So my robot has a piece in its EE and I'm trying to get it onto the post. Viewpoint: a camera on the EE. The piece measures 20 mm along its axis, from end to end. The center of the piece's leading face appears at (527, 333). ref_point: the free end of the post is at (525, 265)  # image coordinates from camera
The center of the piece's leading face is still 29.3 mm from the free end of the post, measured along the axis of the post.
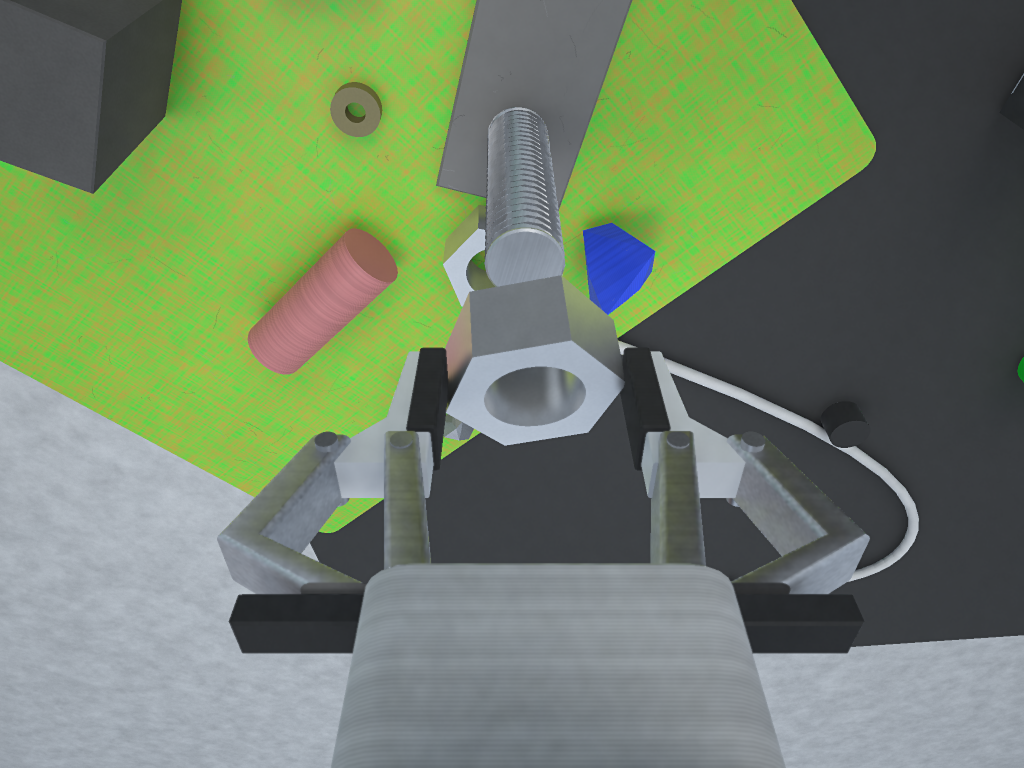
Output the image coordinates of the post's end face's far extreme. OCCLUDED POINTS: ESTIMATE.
(526, 296)
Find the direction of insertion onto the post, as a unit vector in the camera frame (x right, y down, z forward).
[-0.02, -0.66, 0.75]
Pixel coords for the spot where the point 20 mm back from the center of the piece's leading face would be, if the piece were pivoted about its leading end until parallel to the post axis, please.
(530, 385)
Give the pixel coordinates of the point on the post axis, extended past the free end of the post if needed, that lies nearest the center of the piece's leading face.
(528, 326)
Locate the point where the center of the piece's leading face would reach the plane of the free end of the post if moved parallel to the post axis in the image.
(524, 272)
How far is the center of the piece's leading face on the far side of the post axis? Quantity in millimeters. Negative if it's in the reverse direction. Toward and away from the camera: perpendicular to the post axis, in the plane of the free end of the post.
2.3
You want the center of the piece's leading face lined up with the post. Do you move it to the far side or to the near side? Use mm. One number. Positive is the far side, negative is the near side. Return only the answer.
-2.3
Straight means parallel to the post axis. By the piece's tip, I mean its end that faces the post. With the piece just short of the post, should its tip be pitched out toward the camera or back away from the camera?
Back away from the camera
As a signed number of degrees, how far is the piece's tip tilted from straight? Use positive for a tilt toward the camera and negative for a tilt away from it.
+12°
